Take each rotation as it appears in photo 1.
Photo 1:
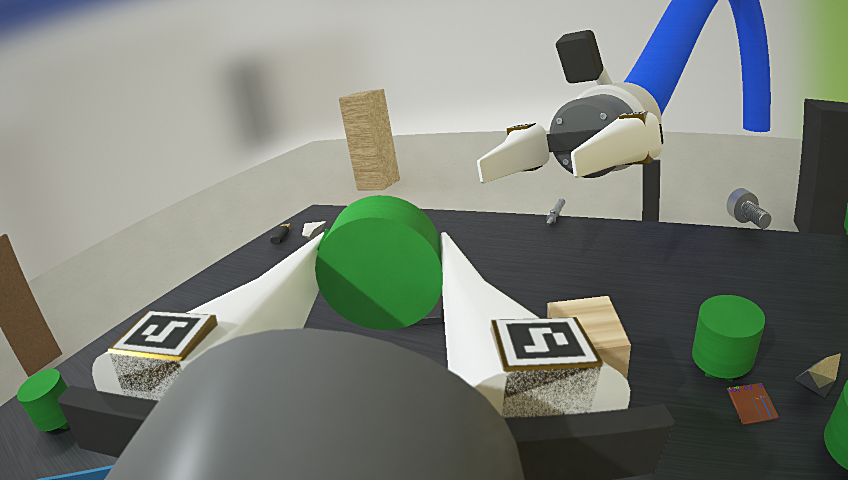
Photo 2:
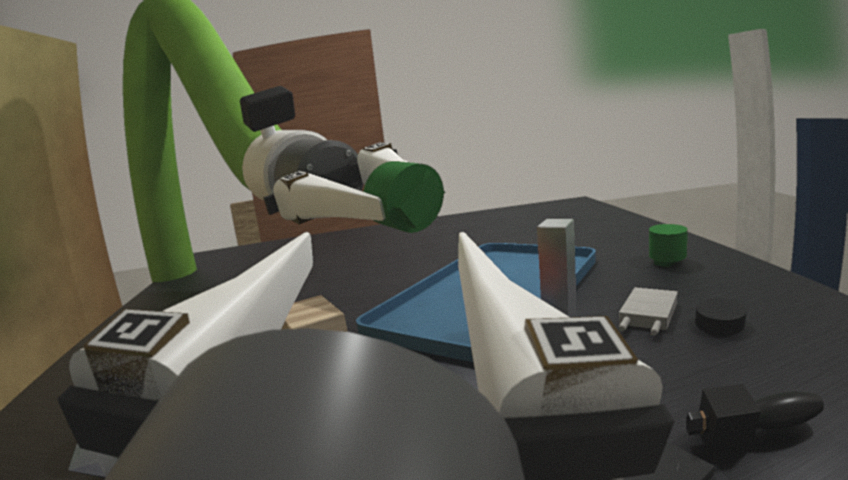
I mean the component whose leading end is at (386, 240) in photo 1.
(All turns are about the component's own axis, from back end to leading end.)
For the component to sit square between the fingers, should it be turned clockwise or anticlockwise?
Anticlockwise
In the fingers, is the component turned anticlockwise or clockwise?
Clockwise
